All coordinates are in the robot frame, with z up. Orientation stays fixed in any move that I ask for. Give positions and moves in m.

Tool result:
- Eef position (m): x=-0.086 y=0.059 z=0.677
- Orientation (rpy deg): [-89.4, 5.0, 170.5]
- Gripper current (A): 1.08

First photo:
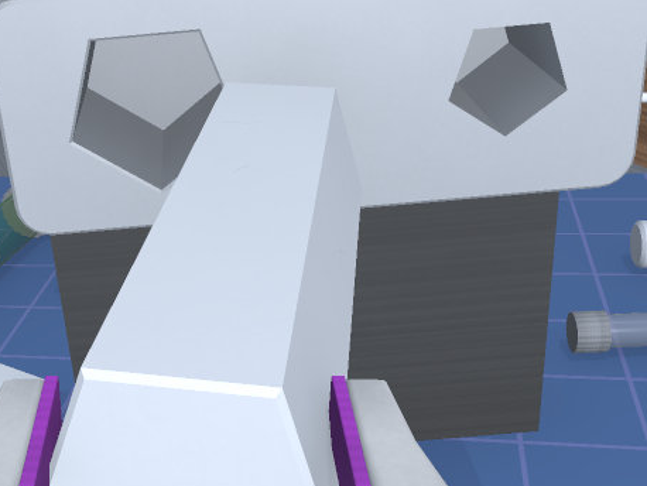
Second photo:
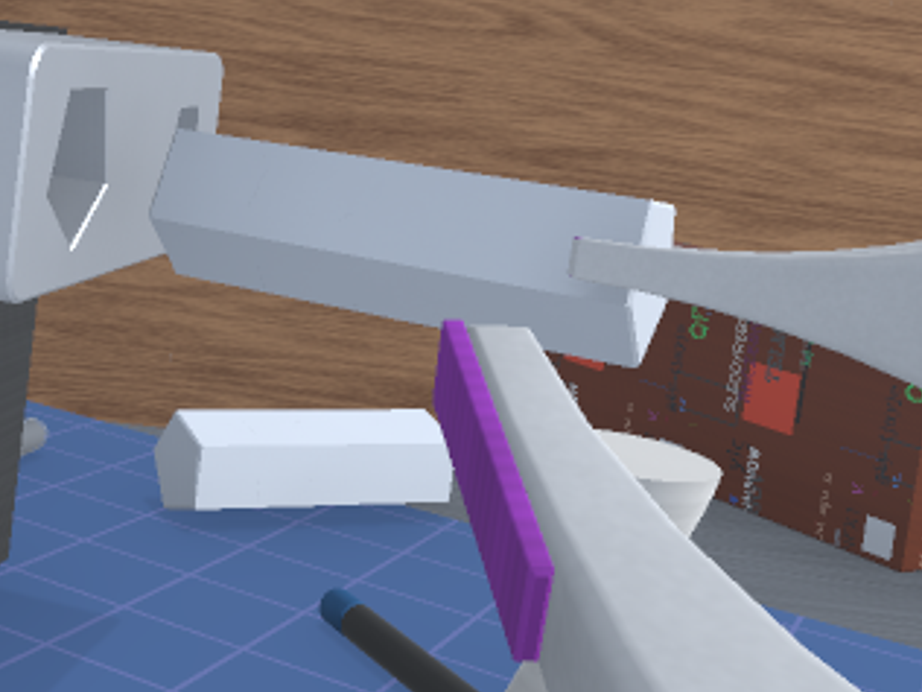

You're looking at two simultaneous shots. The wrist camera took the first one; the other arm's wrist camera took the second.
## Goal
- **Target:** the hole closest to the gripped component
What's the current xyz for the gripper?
x=-0.086 y=0.059 z=0.677
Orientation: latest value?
[-89.4, 5.0, 170.5]
